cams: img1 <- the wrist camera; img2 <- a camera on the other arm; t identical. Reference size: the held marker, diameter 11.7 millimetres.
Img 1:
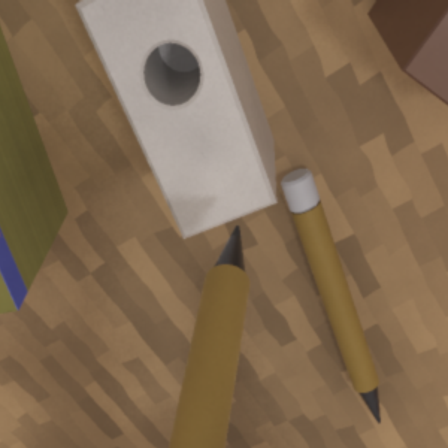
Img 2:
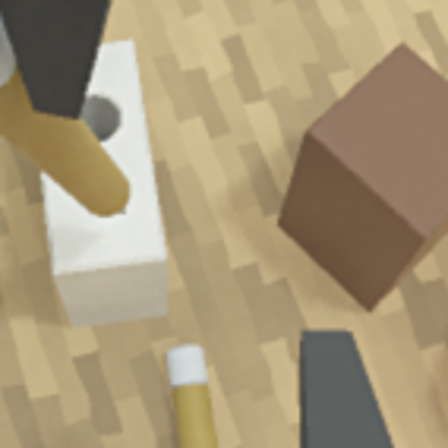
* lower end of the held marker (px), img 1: (237, 227)
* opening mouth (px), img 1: (171, 76)
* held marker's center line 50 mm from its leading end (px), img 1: (213, 356)
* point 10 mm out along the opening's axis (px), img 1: (168, 86)
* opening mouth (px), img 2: (93, 117)
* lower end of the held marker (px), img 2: (124, 211)
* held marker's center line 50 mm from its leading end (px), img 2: (79, 164)
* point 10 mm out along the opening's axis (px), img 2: (90, 101)
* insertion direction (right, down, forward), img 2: [0.00, 0.35, 0.94]
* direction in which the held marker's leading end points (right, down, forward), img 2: [0.13, 0.17, 0.98]
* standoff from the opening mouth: 21 mm
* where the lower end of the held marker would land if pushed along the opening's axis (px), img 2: (127, 240)
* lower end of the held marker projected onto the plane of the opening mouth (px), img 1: (239, 197)

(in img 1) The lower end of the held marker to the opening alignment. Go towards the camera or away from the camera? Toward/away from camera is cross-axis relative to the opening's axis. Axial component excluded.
towards

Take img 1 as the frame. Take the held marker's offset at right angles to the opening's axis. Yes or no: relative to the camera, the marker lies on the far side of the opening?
Yes

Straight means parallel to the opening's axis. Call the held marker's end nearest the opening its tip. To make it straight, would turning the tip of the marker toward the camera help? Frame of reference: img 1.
No

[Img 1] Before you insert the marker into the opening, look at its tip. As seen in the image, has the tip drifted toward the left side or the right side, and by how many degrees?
The right side, 3 degrees

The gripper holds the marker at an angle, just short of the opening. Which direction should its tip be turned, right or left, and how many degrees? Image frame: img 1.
Left, 3 degrees

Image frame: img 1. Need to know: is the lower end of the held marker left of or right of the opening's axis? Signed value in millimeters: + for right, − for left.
+25

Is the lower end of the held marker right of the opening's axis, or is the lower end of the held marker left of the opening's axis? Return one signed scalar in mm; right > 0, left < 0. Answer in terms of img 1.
+25

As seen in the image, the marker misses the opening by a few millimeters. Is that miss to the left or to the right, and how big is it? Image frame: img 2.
To the right, 5 mm

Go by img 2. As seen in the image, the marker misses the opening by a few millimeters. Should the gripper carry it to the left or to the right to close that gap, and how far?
To the left, 5 mm

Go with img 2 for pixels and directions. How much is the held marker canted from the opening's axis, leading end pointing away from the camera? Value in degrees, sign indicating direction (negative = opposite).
+9

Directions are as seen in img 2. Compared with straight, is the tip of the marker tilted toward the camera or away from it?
The tip is tilted 9° away from the camera.
